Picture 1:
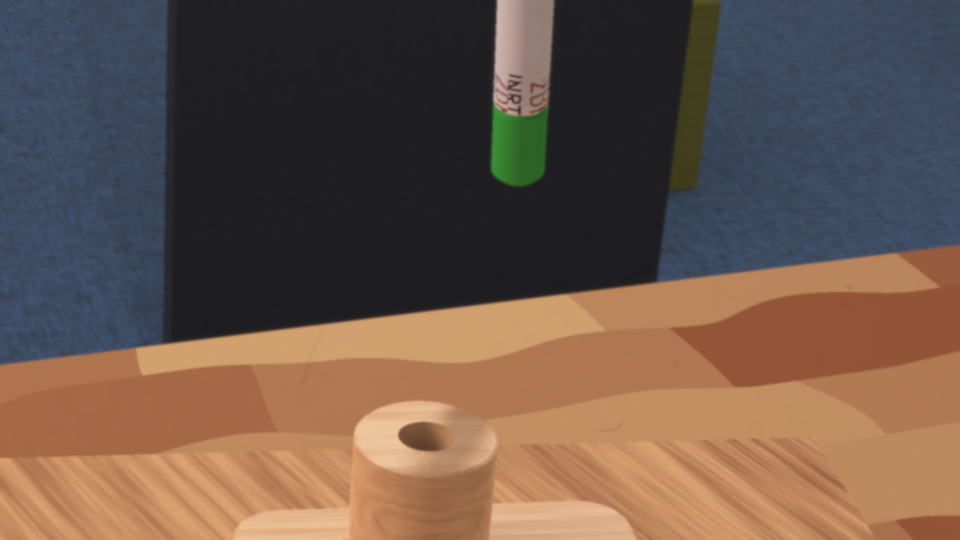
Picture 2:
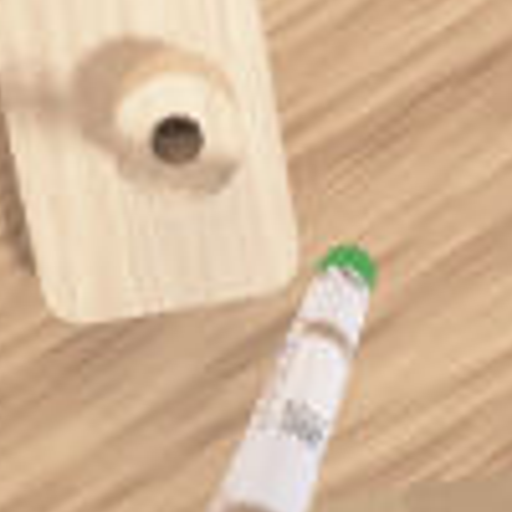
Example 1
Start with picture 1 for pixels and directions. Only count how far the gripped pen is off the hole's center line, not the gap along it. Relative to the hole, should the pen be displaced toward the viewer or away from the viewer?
Toward the viewer

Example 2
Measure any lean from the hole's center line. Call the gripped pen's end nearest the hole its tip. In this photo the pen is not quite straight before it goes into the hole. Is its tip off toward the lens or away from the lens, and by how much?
Away from the lens, 12°

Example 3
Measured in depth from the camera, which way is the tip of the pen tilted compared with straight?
Away from the camera

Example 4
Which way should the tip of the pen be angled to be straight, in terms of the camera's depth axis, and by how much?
Toward the camera, 12°

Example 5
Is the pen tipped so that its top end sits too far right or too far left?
left

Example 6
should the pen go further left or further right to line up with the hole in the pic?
further left

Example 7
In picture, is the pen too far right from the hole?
Yes

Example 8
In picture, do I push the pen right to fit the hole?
No
